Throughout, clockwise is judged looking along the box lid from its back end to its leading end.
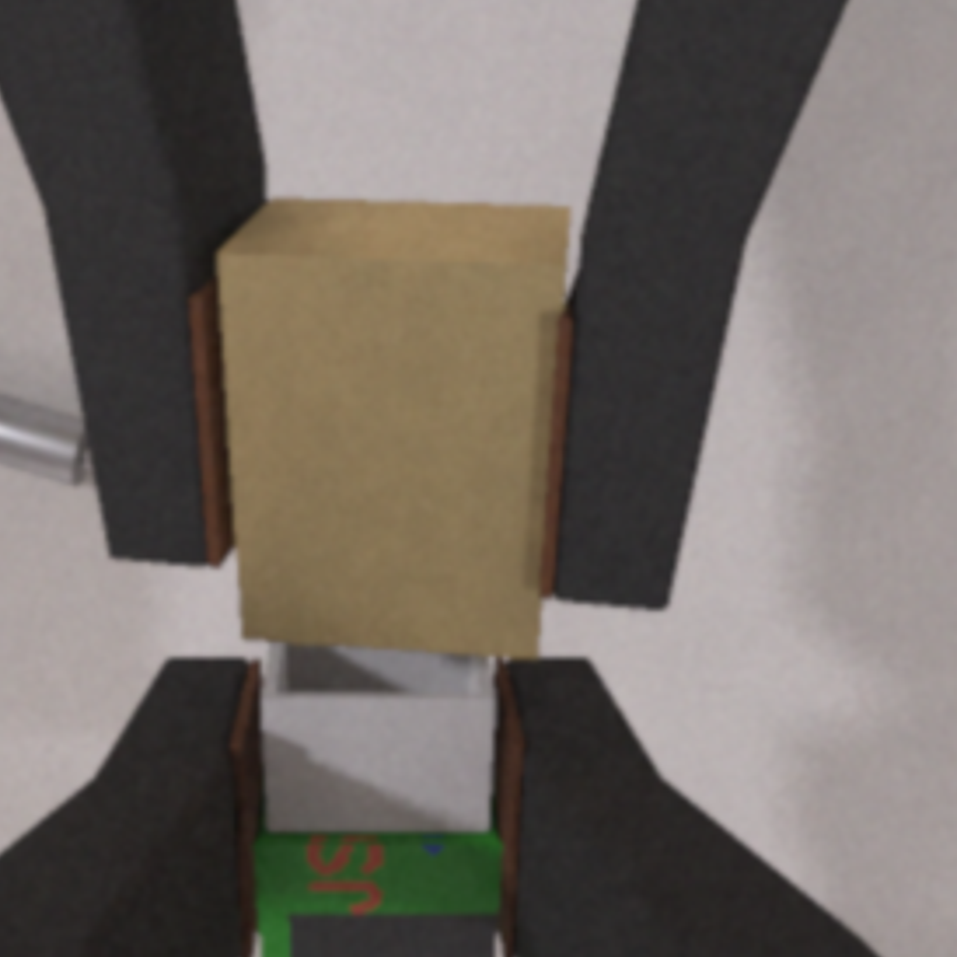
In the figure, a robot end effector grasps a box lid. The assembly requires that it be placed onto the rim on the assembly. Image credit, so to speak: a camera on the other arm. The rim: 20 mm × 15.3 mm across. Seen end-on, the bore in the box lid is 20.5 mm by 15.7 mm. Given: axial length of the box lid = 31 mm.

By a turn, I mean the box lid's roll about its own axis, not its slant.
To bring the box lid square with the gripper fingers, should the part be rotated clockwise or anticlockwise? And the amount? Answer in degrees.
4° clockwise
